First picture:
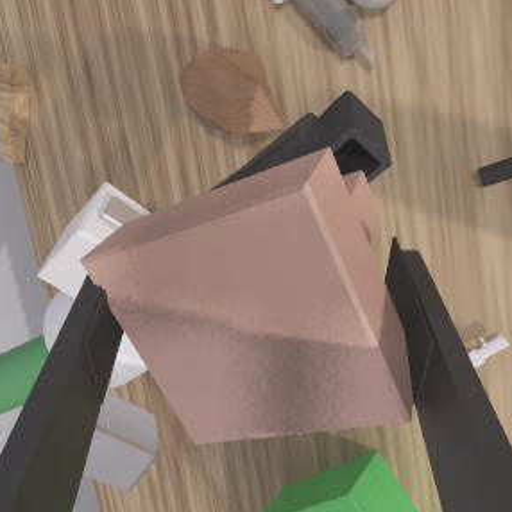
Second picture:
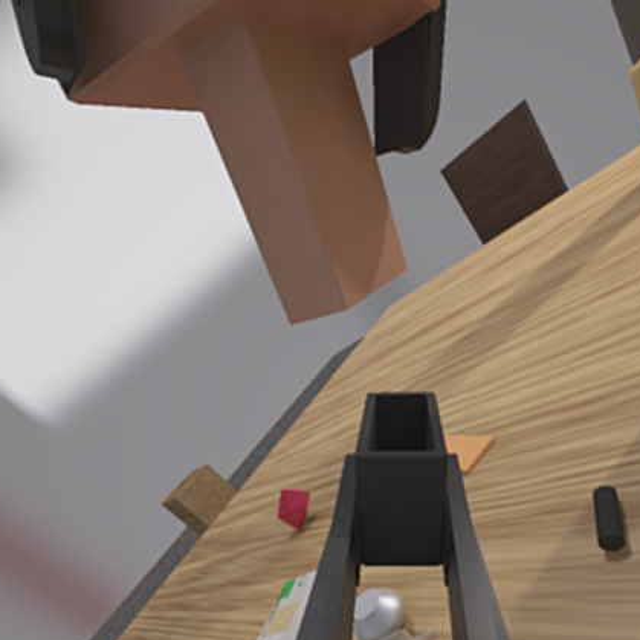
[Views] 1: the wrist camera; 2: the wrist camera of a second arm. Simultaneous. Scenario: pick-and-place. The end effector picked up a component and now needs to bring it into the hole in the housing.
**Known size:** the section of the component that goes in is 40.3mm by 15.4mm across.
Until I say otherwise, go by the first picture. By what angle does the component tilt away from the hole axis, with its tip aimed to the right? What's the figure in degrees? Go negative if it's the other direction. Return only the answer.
+12.5
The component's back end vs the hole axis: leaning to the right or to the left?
left
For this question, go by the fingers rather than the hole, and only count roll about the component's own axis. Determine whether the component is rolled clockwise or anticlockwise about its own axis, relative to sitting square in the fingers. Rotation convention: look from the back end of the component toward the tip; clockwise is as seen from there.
anticlockwise
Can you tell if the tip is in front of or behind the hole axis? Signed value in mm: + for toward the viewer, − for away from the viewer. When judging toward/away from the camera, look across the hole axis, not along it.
+10.8
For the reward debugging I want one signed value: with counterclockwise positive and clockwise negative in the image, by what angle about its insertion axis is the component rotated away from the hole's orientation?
-20.8°
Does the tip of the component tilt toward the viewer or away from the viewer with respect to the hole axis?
away
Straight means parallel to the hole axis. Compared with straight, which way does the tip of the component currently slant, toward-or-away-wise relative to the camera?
Away from the camera
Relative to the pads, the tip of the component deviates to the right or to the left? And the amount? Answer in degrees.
right, 17.5°
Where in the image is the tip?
[311, 211]
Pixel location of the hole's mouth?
[325, 186]
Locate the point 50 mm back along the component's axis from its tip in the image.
[265, 293]
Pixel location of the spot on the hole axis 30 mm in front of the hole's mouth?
[327, 234]
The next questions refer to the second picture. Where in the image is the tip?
[354, 294]
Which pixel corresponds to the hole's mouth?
[401, 418]
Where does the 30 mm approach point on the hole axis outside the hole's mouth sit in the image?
[400, 303]
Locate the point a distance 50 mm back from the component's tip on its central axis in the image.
[269, 41]
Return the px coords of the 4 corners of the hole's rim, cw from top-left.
[375, 394], [426, 394], [435, 451], [367, 451]
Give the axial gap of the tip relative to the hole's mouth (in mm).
31.8 mm
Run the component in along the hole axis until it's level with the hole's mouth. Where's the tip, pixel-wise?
[360, 414]
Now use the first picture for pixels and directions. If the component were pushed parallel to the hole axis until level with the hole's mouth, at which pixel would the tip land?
[311, 161]
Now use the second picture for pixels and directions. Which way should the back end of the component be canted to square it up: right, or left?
It should be canted right.
